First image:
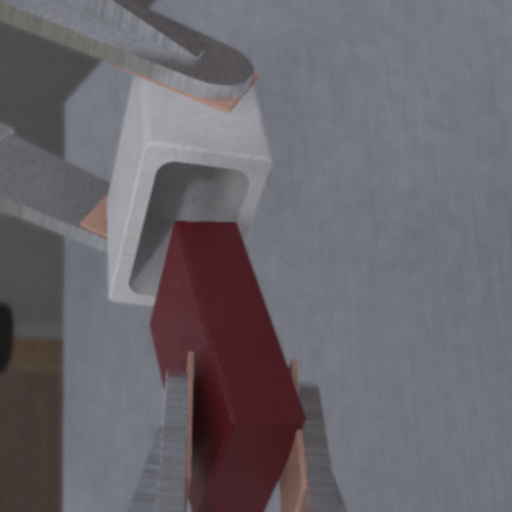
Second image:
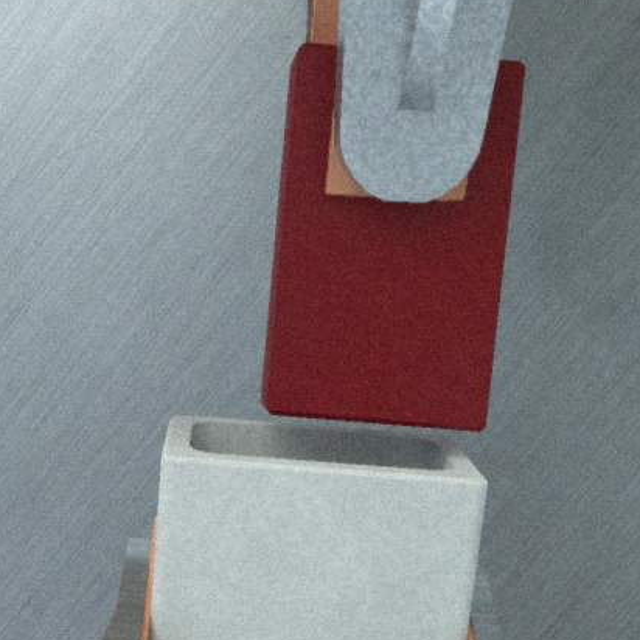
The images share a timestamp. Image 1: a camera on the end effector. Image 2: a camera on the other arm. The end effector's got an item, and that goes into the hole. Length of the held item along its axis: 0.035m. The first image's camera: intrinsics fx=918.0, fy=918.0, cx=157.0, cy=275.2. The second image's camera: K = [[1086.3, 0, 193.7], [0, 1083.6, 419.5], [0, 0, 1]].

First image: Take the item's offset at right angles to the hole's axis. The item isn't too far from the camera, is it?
Yes, it is.

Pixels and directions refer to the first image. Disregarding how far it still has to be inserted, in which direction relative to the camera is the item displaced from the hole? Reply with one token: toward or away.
away

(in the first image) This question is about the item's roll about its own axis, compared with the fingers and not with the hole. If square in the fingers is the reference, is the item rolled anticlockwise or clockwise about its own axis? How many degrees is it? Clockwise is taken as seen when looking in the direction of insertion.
7.0 degrees clockwise

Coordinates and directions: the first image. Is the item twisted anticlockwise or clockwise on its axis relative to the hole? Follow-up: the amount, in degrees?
1.6 degrees anticlockwise

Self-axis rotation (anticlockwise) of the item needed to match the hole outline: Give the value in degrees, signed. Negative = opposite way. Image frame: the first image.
-1.6

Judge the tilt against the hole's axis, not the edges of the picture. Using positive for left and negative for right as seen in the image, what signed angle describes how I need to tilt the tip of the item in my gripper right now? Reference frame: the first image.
-6.6°

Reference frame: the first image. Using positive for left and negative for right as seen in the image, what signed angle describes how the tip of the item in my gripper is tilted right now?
6.6°

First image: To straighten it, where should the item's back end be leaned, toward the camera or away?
It should be leaned toward the camera.

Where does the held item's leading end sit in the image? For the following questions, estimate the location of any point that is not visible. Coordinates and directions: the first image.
x=190, y=274

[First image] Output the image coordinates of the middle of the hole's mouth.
x=186, y=235

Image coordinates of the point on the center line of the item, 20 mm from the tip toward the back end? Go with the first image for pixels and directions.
x=220, y=380

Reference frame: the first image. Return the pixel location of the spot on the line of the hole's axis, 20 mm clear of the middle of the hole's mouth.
x=198, y=336

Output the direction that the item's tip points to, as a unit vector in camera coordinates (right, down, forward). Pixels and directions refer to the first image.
[-0.17, -0.69, 0.70]

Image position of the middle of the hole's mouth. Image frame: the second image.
x=317, y=444

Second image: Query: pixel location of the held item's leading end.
x=368, y=419

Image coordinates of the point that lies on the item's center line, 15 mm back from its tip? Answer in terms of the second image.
x=383, y=268

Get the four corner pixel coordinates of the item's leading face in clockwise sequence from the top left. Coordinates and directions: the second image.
x=264, y=407, x=458, y=423, x=480, y=432, x=271, y=415

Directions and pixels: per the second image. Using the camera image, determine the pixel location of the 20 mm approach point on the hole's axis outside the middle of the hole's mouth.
x=338, y=240

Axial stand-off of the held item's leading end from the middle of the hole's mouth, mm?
2.6 mm

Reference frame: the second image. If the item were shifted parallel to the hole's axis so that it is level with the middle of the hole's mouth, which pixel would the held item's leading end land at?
x=365, y=444

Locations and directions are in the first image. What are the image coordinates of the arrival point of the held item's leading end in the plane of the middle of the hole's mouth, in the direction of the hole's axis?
x=189, y=262

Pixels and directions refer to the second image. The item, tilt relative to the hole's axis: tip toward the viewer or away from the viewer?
Toward

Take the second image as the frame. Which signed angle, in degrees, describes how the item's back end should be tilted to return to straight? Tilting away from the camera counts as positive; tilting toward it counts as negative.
-7.1°
